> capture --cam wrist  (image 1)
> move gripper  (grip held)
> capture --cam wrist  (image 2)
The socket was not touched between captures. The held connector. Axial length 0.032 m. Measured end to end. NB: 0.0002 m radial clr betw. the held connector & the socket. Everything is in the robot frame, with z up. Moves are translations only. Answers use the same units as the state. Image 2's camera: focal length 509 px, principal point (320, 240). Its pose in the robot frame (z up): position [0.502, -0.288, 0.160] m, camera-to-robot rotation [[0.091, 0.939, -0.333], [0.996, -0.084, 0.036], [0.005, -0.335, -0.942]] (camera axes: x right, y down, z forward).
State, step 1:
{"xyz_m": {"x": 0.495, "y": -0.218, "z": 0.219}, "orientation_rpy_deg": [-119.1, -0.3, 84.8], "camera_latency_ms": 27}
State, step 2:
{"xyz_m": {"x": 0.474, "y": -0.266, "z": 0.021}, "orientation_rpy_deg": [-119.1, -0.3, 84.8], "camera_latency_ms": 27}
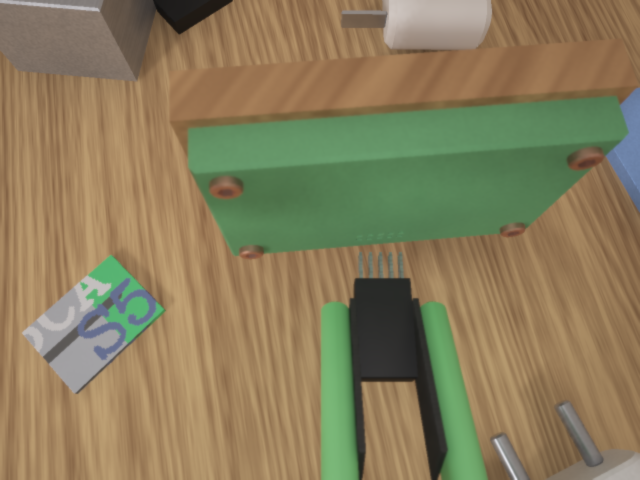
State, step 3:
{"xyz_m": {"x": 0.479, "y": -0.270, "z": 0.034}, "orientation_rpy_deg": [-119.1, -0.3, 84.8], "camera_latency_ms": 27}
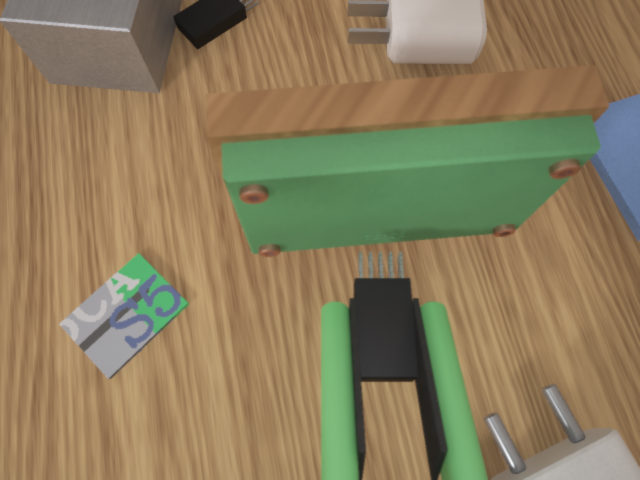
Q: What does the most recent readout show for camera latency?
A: 27 ms
